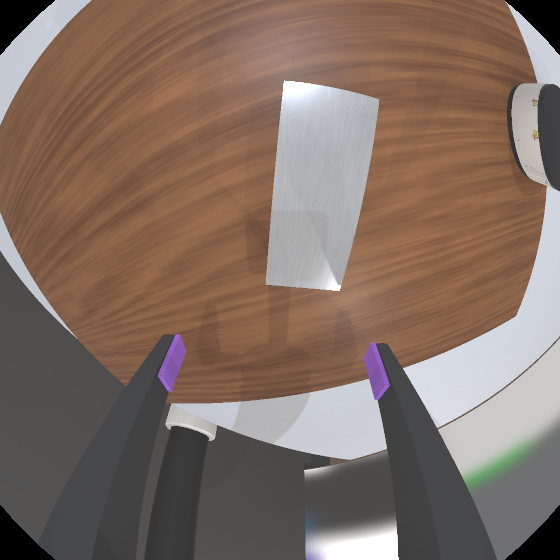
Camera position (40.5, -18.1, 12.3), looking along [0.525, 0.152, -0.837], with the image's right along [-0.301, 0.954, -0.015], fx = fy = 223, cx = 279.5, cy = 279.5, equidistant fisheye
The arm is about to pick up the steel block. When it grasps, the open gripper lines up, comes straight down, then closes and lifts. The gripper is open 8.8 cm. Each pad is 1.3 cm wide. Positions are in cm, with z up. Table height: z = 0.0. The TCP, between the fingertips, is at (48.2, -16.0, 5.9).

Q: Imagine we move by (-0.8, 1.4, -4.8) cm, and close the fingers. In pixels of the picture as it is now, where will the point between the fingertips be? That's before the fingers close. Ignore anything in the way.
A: (303, 285)

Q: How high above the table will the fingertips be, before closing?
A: 1.1 cm

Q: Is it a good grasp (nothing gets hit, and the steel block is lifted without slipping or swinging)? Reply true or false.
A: false

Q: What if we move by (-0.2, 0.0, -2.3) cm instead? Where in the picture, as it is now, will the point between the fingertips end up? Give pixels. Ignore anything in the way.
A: (277, 313)

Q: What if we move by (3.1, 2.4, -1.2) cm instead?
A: (298, 372)

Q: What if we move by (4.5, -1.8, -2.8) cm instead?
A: (232, 351)

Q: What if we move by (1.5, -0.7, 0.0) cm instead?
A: (253, 365)
